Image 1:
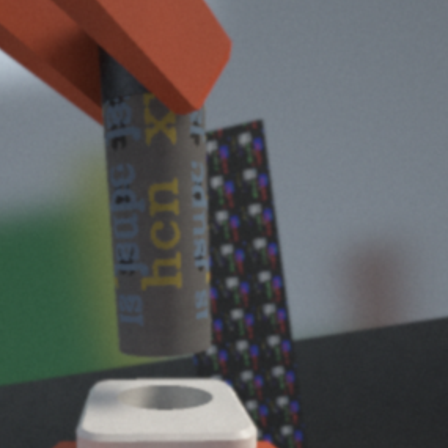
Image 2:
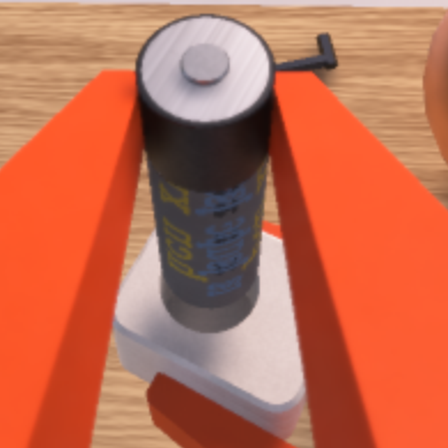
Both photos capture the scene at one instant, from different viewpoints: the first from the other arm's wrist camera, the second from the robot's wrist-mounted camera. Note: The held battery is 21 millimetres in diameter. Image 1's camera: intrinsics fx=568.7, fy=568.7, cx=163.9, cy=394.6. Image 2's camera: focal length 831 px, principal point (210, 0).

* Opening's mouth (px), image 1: (165, 396)
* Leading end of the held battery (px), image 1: (165, 348)
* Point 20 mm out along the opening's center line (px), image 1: (165, 310)
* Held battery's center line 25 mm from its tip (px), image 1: (159, 235)
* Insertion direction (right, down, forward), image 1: [0.00, 0.97, 0.26]
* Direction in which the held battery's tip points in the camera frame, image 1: [0.05, 0.96, 0.27]
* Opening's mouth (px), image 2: (209, 282)
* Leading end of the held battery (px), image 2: (209, 259)
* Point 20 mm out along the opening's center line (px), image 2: (210, 240)
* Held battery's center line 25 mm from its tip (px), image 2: (208, 205)
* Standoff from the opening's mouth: 11.3 mm
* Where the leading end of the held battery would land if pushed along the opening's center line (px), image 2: (209, 282)
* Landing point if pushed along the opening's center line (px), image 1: (165, 396)
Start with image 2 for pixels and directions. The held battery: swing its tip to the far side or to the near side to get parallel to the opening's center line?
Near side
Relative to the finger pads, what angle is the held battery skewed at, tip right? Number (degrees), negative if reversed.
1
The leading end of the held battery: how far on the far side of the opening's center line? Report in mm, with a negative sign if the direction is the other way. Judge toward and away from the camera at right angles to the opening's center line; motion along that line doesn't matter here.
0.0
